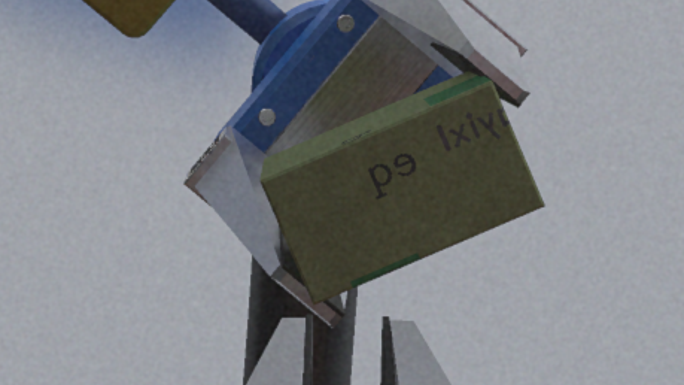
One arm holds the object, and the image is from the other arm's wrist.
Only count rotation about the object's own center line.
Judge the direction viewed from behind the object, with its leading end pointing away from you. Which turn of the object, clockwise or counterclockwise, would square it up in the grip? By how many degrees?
clockwise, 27°
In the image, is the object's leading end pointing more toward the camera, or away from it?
toward
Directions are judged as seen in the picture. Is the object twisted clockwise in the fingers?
yes
